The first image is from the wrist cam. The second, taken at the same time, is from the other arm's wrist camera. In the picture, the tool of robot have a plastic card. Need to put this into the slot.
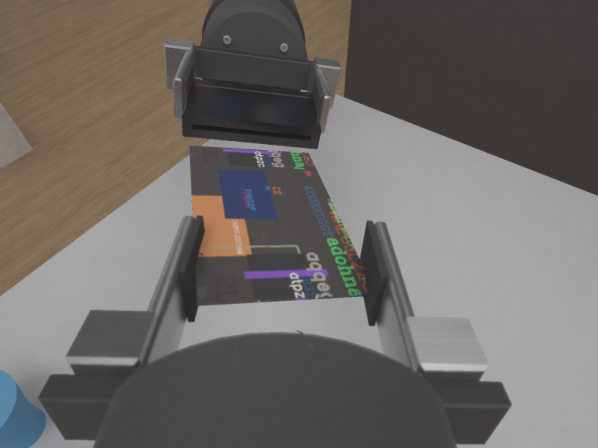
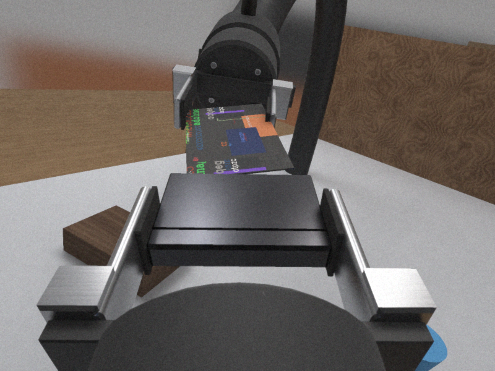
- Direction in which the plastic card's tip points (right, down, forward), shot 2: [0.16, 0.58, -0.80]
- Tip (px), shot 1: (251, 149)
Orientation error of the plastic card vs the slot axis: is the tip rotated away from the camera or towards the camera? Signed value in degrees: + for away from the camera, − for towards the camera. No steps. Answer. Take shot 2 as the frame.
0
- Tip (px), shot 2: (241, 174)
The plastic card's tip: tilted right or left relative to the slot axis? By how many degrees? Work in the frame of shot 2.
9° right
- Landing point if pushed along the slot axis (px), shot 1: (251, 137)
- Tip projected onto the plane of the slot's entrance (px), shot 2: (241, 188)
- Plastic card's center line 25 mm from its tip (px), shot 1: (260, 181)
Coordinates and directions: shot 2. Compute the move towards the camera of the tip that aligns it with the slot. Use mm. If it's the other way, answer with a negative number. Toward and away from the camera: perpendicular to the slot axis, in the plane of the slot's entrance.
+2.5
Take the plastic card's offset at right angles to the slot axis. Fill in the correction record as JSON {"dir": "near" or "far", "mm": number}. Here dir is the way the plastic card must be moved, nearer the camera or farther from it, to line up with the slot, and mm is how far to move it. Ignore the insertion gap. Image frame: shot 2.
{"dir": "near", "mm": 2.5}
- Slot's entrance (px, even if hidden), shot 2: (240, 184)
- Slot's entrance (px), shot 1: (252, 132)
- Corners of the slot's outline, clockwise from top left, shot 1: (191, 124), (311, 136), (310, 140), (191, 128)
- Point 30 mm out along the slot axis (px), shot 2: (241, 151)
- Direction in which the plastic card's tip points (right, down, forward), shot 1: [-0.23, -0.64, 0.73]
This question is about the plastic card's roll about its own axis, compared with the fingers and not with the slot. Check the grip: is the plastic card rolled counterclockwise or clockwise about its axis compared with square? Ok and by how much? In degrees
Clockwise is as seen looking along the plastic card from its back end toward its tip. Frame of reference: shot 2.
9° clockwise
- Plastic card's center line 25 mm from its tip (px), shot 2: (235, 149)
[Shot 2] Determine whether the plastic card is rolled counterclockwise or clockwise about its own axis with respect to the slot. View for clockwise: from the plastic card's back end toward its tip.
Clockwise
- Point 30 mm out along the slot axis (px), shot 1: (252, 166)
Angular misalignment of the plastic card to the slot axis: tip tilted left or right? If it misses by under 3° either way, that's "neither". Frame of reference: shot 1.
Left
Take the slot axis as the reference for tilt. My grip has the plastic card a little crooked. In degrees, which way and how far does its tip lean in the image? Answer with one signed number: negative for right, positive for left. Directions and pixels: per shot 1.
9°
